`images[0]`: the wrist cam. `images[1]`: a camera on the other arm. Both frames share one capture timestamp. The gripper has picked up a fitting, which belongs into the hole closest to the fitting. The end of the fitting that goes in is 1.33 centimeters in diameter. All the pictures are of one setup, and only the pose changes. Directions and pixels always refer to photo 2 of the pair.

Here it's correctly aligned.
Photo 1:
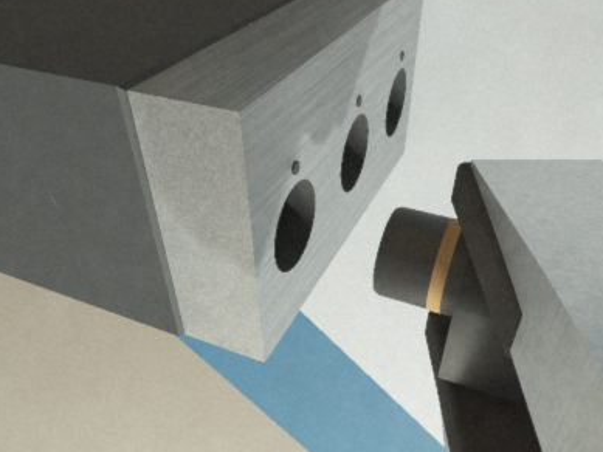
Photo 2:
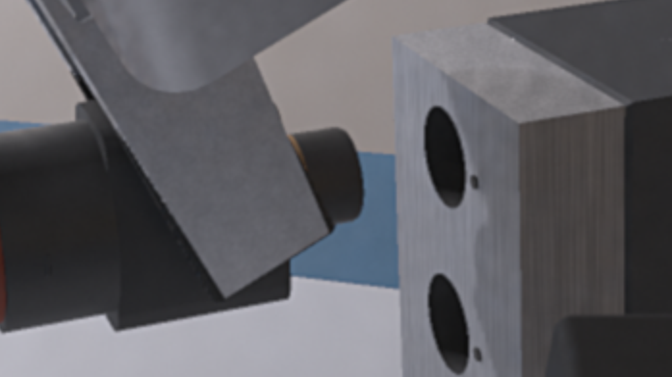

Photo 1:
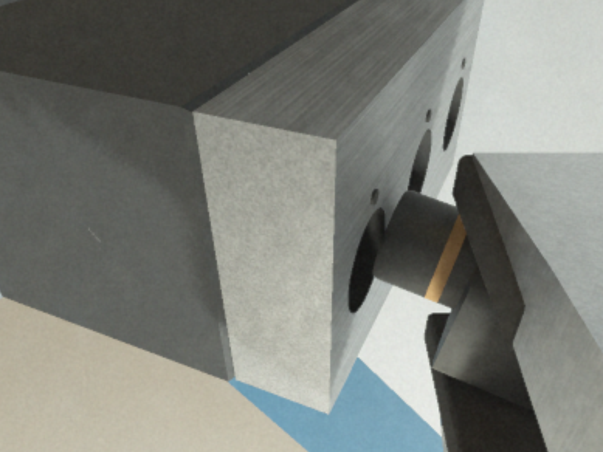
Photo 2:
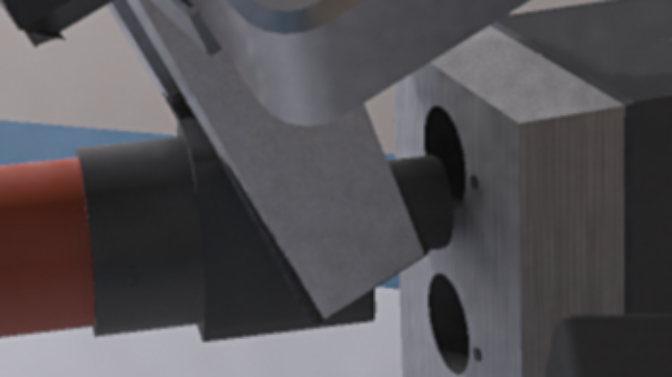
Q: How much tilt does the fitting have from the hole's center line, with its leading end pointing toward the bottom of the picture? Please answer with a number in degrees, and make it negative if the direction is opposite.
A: 3
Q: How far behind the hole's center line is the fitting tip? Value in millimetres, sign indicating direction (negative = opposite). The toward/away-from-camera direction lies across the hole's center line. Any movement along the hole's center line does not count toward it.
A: 1.9
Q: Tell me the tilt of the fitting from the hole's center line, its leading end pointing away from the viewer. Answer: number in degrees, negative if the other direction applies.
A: -8
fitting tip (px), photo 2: (440, 201)
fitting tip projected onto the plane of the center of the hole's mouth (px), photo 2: (447, 200)
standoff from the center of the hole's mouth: 1.1 mm

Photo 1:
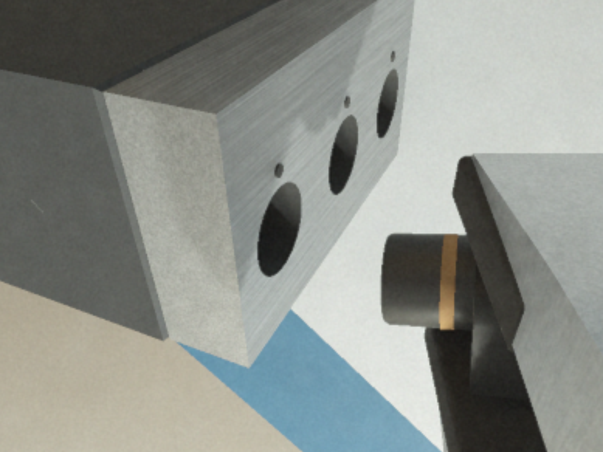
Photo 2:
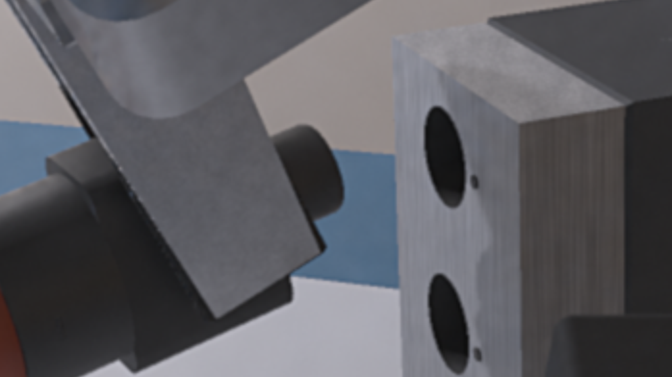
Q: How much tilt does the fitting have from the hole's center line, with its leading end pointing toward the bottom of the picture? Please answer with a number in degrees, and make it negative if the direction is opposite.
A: -12
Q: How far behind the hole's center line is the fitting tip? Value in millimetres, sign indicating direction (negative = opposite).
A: 3.1
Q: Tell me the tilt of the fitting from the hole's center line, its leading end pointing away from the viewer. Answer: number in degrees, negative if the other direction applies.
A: 4
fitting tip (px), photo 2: (320, 166)
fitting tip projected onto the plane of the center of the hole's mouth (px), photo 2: (434, 147)
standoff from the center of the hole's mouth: 17.2 mm

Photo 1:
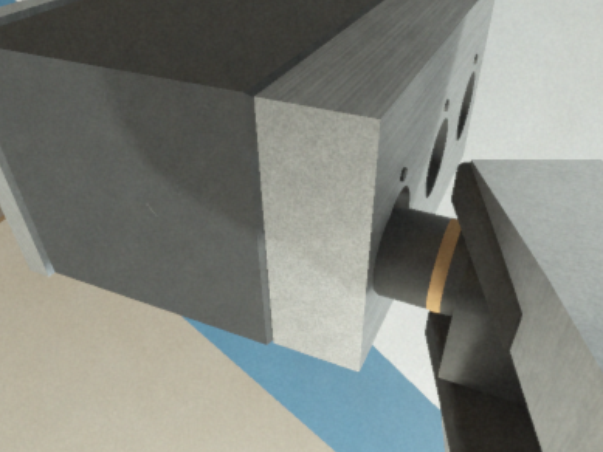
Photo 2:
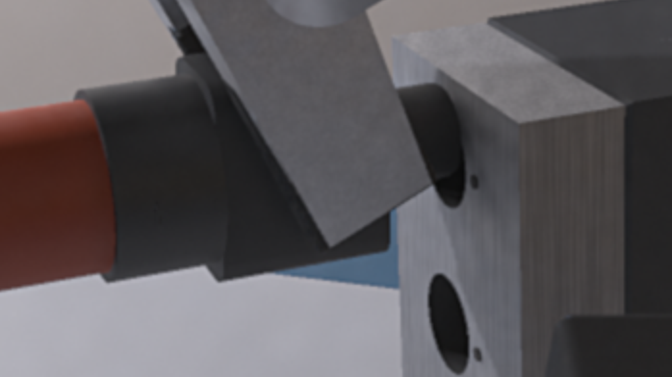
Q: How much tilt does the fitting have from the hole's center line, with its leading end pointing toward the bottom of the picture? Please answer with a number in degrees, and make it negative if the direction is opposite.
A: 0
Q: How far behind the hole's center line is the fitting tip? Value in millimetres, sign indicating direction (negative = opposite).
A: -1.6
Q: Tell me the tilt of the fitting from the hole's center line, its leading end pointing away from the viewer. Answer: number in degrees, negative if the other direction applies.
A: 0
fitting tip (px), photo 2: (442, 128)
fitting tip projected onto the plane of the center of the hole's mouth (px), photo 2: (443, 128)
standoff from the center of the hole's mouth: 0.2 mm
